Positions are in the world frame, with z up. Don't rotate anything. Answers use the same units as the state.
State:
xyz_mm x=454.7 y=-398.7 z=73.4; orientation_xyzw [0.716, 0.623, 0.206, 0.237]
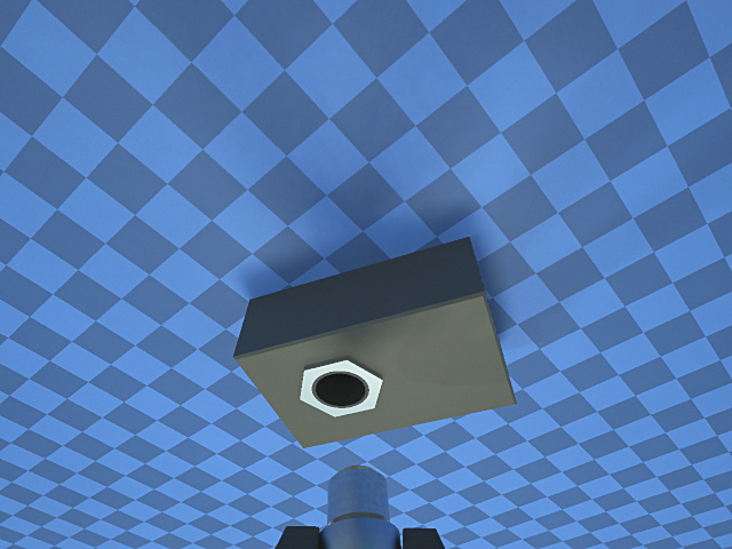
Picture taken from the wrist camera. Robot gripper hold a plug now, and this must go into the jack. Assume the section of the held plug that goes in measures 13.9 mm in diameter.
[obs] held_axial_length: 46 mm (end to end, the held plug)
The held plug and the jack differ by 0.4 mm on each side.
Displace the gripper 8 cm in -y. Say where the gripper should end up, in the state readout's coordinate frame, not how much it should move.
x=454.7 y=-478.7 z=73.4

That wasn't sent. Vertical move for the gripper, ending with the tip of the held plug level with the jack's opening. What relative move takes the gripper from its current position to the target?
x=0.0 y=0.0 z=-30.1

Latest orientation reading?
[0.716, 0.623, 0.206, 0.237]
